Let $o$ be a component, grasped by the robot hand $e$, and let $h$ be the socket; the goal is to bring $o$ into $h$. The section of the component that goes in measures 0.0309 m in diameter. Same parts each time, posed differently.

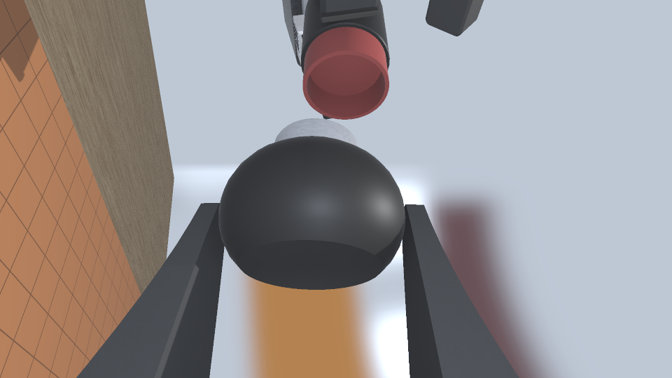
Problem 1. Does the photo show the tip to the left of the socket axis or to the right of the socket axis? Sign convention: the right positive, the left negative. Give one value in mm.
-11.0

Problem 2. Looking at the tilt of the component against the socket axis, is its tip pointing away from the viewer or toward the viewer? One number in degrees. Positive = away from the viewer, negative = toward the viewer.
0

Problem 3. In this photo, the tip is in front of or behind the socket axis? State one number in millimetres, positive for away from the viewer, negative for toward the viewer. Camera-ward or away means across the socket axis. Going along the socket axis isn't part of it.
+5.5
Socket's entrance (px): [345, 88]
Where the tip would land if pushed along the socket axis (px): [318, 99]
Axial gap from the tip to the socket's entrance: 25.2 mm

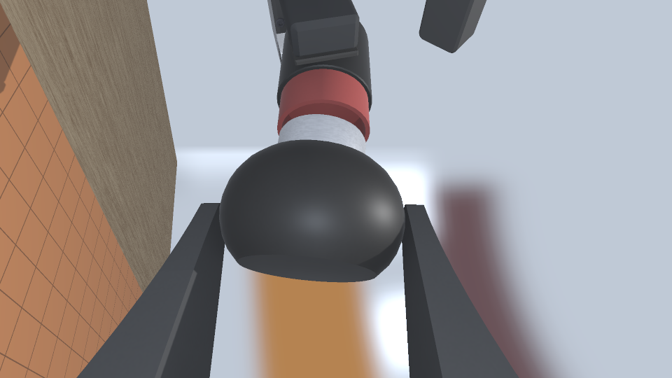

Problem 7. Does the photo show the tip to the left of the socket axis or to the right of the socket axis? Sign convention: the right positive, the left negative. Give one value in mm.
-0.2

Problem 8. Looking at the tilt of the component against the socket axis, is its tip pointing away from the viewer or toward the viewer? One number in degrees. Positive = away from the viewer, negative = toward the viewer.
-6

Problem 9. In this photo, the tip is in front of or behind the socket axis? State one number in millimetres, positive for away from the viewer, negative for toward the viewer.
-2.4
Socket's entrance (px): [323, 133]
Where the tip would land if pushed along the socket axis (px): [323, 128]
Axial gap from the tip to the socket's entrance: 4.7 mm

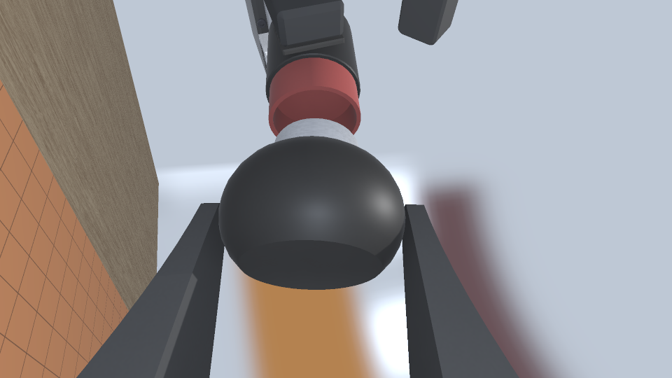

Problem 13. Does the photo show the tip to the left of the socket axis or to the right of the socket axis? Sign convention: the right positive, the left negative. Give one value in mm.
+0.1

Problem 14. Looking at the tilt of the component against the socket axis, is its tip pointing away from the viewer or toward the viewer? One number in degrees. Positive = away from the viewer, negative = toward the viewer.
+1

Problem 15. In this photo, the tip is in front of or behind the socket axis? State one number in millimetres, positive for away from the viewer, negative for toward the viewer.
+3.9
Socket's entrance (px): [315, 122]
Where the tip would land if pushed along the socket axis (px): [315, 129]
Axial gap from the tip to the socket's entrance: 8.5 mm

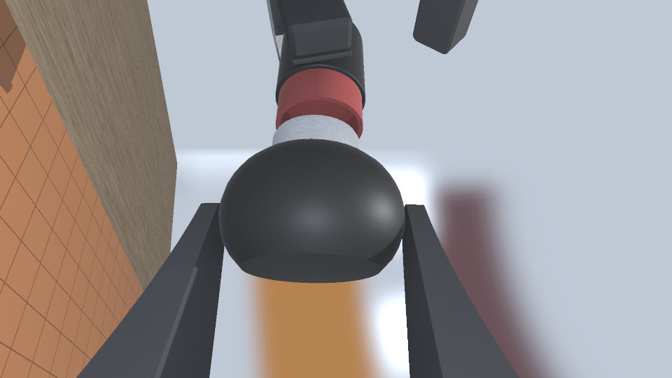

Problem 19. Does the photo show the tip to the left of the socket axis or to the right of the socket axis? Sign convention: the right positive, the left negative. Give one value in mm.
-1.0

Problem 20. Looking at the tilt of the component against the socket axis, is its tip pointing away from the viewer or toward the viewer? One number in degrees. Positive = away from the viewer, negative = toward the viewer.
-4

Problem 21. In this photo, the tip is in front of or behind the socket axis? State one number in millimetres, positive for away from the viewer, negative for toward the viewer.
-6.2
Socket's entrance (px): [319, 128]
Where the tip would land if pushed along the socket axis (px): [317, 118]
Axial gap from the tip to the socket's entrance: 10.7 mm

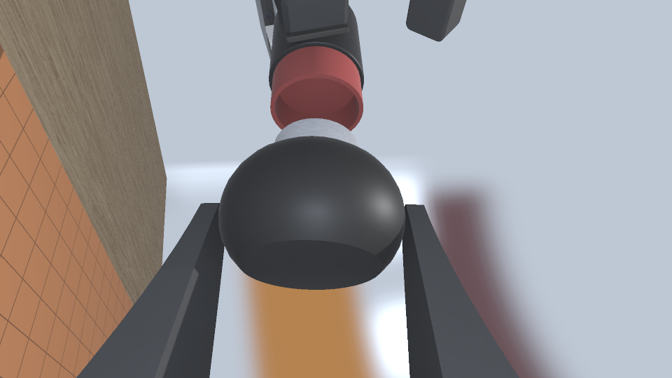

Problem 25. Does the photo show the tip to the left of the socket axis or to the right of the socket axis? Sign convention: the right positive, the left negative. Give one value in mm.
-0.3

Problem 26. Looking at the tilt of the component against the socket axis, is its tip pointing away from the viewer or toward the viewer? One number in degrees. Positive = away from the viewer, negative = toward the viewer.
+1

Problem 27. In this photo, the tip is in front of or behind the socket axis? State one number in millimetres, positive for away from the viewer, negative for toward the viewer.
+6.6
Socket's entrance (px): [317, 111]
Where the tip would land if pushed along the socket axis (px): [316, 124]
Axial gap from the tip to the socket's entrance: 11.2 mm

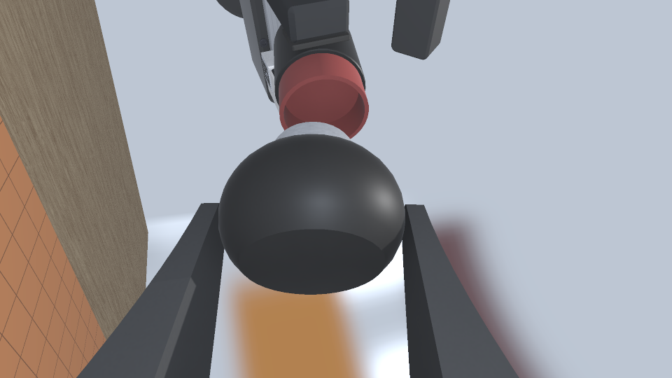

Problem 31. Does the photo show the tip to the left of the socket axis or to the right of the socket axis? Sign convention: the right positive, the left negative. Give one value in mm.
-6.1

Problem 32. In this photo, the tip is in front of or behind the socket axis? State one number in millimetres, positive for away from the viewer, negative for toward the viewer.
+7.0
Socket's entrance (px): [324, 115]
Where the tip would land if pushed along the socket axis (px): [311, 131]
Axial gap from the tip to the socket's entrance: 11.9 mm

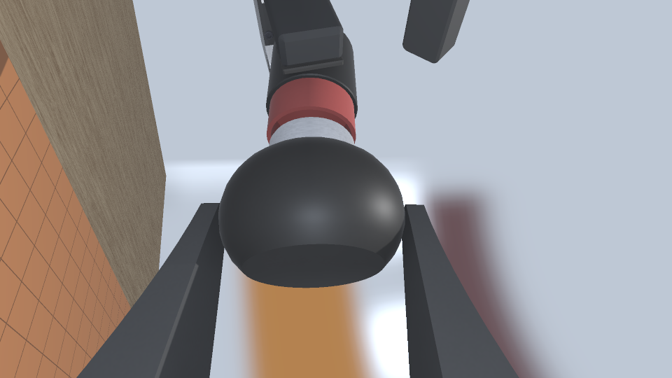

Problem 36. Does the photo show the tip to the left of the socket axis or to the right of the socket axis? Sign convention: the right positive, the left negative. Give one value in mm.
+0.2

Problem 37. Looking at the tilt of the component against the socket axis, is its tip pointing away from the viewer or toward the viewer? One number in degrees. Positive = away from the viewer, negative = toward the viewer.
-1

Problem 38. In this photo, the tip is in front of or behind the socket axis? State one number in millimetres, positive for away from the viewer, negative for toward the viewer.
-3.9
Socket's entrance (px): [311, 138]
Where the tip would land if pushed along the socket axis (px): [312, 132]
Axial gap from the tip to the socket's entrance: 6.1 mm

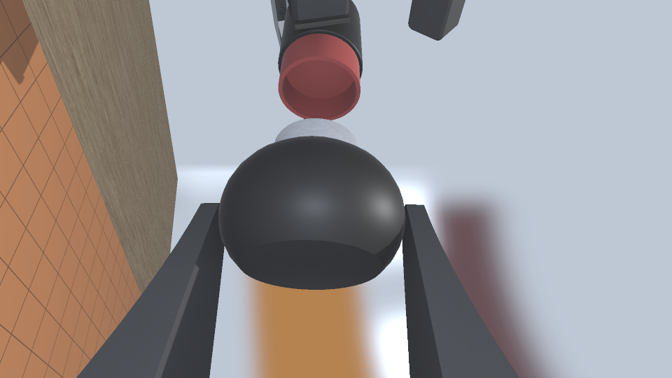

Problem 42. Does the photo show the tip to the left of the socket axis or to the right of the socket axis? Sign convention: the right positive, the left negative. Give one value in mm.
0.0

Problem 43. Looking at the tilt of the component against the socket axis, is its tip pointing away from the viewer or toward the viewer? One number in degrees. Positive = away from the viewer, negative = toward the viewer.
0

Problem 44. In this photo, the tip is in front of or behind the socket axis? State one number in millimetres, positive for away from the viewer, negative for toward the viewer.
0.0
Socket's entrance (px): [319, 92]
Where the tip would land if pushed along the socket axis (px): [319, 92]
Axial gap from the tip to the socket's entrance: 29.5 mm
